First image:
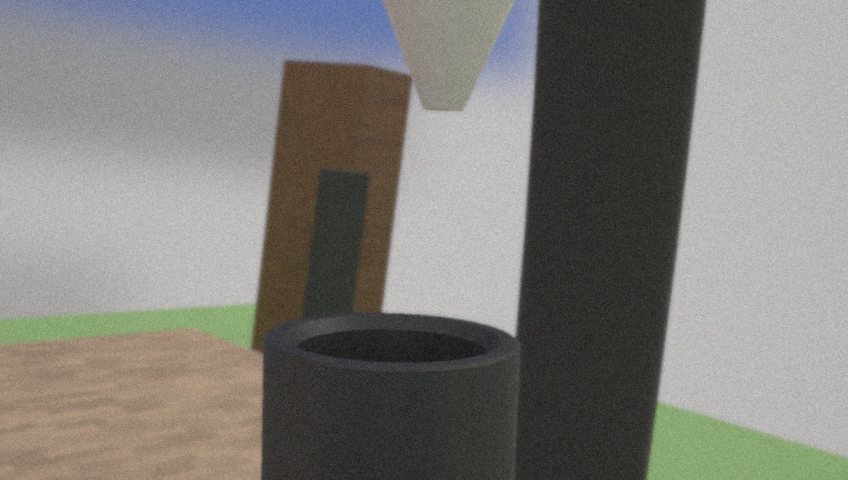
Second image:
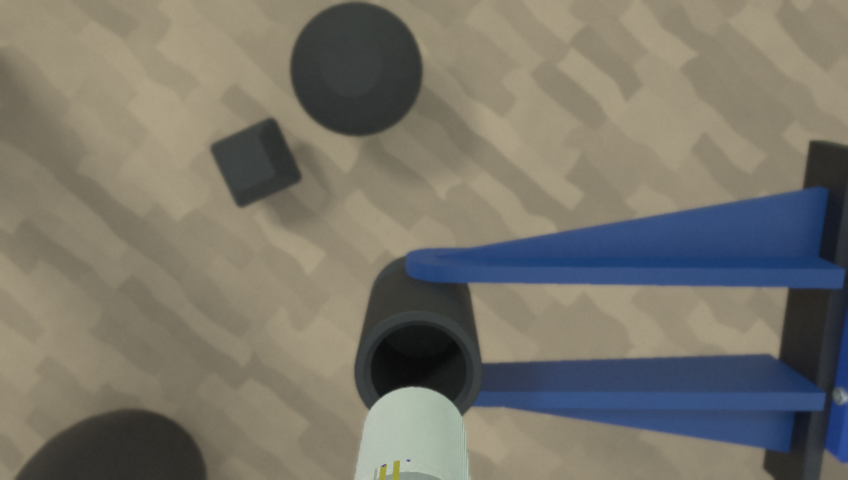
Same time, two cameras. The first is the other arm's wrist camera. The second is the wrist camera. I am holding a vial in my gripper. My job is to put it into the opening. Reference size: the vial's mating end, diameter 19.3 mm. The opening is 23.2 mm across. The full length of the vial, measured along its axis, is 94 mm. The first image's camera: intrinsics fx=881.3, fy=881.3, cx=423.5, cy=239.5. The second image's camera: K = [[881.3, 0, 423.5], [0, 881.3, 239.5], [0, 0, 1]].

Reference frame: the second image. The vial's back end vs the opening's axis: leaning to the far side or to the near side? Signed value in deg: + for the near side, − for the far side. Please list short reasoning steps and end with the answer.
If it were straight, the vial would be seen about 23° from end-on
It's seen about 23° from end-on
Its back end leans 23 - 23 = 0°
So: 0
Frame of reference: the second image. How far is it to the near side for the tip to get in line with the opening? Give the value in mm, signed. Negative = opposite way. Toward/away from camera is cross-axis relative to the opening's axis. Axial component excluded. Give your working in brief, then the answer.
The second image: tip at (415, 398), opening at (418, 373)
The first image: tip at (443, 109), opening at (392, 336)
Let g be the gap along the axis, d the offset away from the second image's camera, and s the offset to the right in the second image
s ≈ -0.4 mm
In the second image it looks 5.3 mm out along the axis: 0.37 g + 0.93 d = 5.3
In the first image it looks 26.8 mm out along the axis: 0.98 g - 0.21 s = 26.8
Solving: g = 27.3 mm, d = -5.1 mm
So: -5.1
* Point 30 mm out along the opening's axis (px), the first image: (400, 86)
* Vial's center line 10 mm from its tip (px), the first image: (446, 24)
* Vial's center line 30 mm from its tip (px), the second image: (412, 467)
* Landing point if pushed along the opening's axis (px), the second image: (417, 352)
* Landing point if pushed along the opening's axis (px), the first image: (434, 336)
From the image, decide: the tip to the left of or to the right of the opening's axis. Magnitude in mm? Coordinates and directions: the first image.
Right, 5.2 mm
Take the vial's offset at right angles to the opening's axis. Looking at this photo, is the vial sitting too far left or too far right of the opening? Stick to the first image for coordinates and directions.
It's sitting too far right.
